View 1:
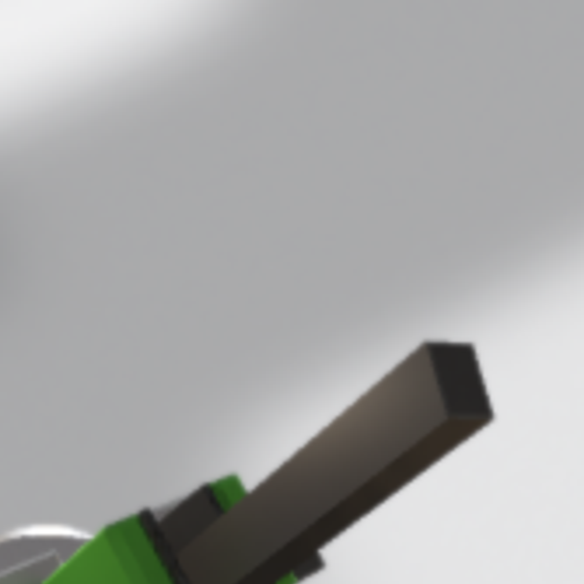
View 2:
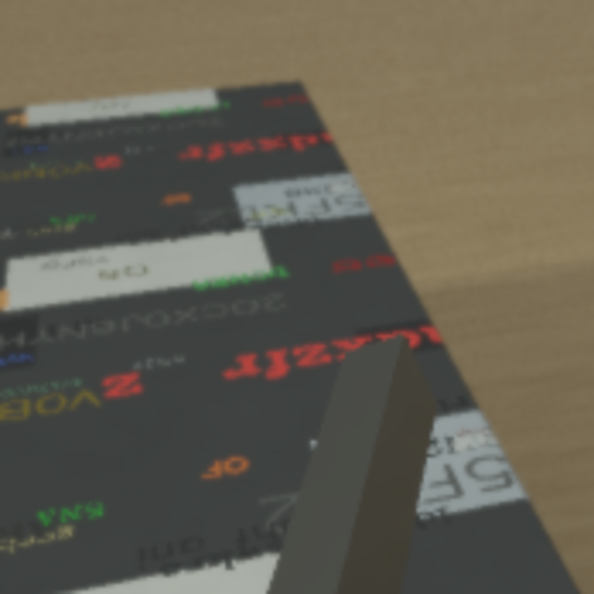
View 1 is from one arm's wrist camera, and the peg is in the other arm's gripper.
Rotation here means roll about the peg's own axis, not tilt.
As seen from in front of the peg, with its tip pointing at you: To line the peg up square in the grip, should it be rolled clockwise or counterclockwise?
Counterclockwise
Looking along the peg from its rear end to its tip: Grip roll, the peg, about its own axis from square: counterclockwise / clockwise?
Counterclockwise
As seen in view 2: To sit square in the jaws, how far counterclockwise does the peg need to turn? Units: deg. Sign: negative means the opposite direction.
-19
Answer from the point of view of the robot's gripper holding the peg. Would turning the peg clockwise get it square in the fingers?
Yes
